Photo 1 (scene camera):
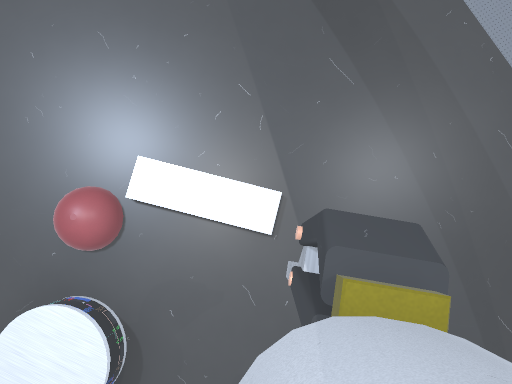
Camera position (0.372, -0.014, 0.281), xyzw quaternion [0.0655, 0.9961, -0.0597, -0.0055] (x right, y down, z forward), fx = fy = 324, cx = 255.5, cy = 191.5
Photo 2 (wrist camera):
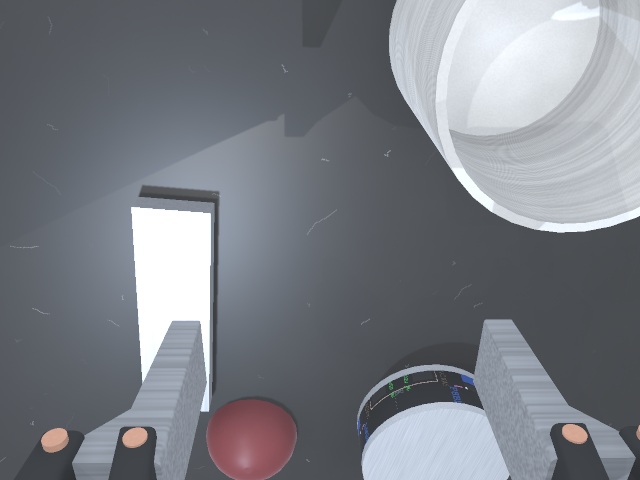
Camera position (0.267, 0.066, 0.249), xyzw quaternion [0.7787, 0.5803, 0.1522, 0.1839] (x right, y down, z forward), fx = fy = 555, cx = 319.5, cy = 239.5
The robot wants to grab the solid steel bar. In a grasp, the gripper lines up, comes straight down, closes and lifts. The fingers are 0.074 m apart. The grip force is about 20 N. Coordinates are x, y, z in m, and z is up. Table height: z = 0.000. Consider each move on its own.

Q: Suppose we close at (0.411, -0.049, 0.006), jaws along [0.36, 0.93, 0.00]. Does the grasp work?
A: Yes

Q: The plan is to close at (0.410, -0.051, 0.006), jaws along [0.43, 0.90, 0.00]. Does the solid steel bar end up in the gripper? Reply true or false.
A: true

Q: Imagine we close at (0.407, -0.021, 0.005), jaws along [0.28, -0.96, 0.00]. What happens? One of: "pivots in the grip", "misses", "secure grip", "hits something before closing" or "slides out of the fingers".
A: hits something before closing
